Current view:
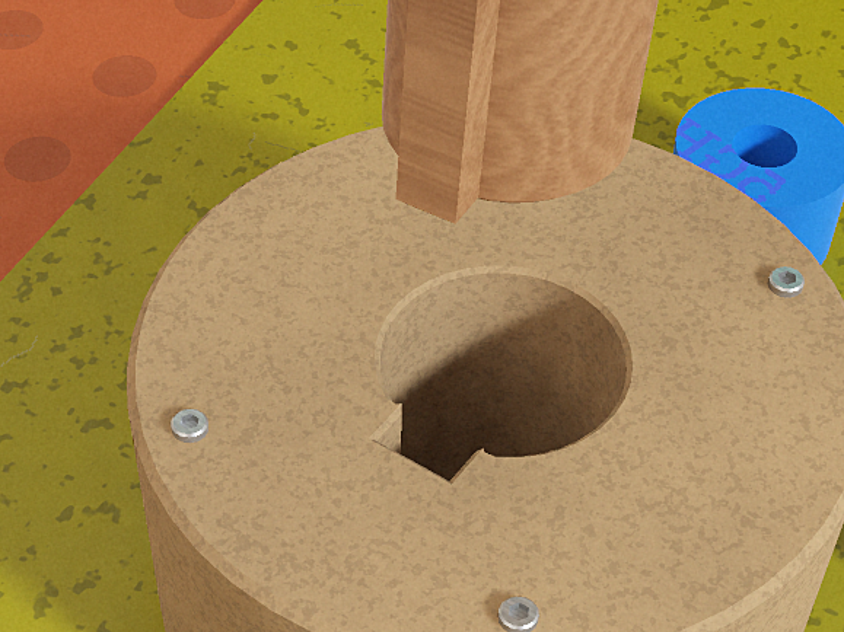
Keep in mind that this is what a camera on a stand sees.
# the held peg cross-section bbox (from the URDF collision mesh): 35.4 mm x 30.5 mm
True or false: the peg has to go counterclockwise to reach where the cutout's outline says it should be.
False.
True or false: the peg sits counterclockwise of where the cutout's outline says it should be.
True.
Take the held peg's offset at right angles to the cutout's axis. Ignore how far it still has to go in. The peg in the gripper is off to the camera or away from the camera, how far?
Away from the camera, 1.2 mm.
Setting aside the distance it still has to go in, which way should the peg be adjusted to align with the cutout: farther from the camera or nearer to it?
Nearer
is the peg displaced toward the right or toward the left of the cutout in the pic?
toward the left
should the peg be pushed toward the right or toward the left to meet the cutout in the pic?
toward the right
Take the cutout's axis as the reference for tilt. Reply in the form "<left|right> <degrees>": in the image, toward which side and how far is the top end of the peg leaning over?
right 2
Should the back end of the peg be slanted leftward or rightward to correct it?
It should be slanted leftward.
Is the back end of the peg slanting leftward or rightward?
It slants rightward.
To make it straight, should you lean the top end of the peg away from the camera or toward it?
toward
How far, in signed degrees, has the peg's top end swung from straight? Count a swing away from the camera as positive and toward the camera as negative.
+3°
